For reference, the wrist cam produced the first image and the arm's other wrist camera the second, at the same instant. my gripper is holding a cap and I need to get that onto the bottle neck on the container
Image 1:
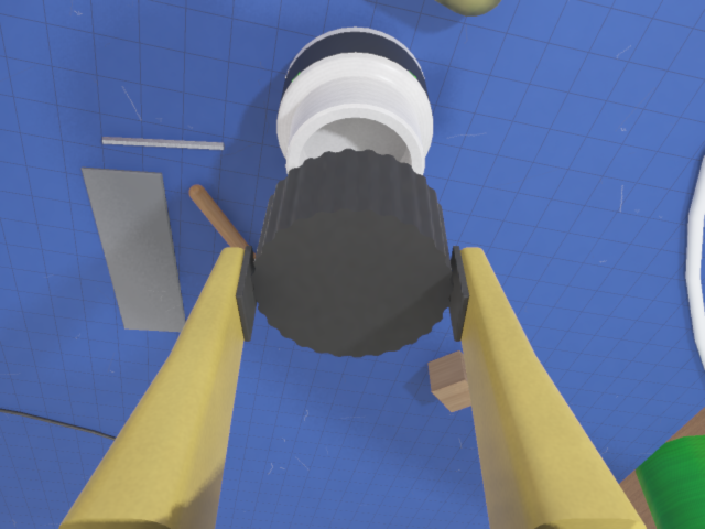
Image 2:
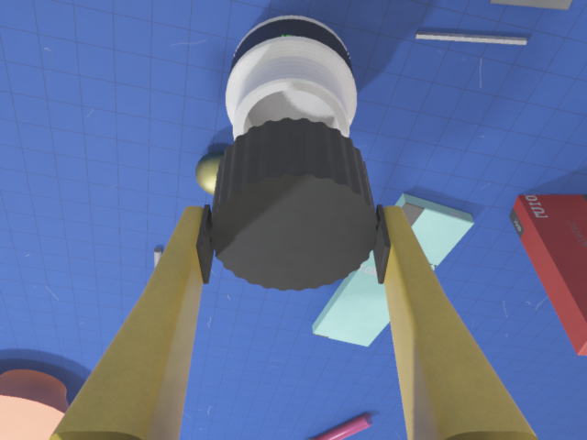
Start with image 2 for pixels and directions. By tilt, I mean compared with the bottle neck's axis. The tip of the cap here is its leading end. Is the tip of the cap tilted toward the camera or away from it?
toward
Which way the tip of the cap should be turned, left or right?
It should be turned to the right.
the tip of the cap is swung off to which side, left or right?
left
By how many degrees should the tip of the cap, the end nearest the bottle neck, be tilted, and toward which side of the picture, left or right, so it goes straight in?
2° to the right
